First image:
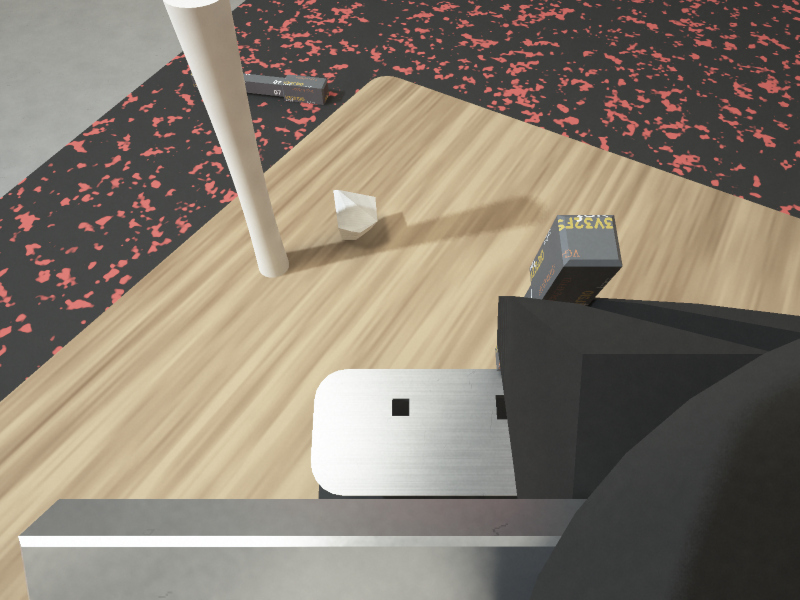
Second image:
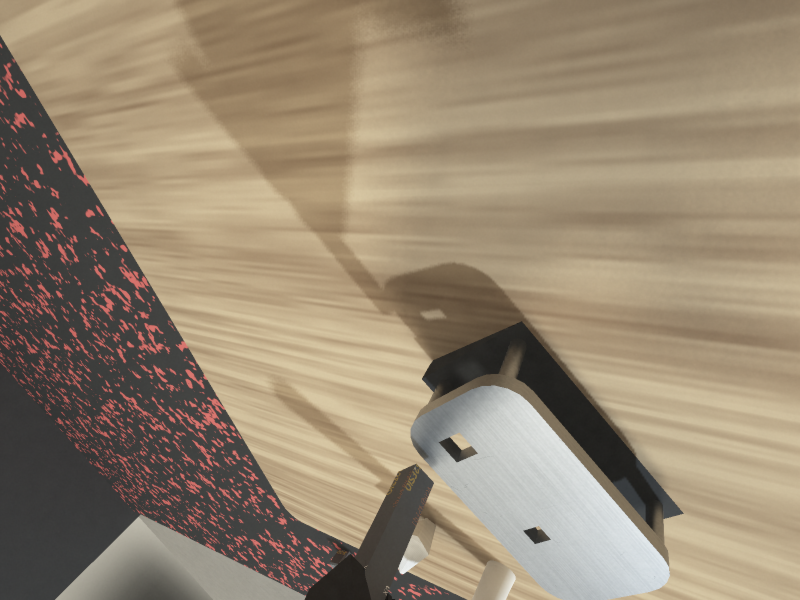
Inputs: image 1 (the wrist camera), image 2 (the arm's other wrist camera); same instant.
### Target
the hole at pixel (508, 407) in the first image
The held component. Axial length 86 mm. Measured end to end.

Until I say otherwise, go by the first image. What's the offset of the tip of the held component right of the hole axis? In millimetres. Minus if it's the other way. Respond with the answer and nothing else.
0

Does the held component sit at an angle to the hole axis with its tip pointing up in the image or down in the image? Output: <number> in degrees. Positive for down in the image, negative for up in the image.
0

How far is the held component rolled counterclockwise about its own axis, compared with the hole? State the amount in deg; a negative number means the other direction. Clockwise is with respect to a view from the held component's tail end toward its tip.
0

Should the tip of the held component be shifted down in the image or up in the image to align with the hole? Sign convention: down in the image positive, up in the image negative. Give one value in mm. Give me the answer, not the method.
+15

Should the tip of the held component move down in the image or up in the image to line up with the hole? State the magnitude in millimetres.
Down, 15 mm
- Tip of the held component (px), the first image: (507, 359)
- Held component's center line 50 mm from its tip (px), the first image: (544, 306)
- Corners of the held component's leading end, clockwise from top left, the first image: (495, 348), (518, 348), (520, 370), (496, 370)
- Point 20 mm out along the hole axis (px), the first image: (520, 394)
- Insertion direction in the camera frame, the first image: [0.00, 0.37, 0.93]
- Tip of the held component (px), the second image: (416, 476)
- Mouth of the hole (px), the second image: (458, 447)
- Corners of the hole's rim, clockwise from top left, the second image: (438, 442), (459, 432), (478, 453), (456, 462)
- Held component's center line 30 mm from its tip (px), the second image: (375, 564)
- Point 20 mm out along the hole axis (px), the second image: (436, 501)
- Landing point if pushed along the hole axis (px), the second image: (421, 464)
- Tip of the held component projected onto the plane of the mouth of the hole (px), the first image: (504, 363)
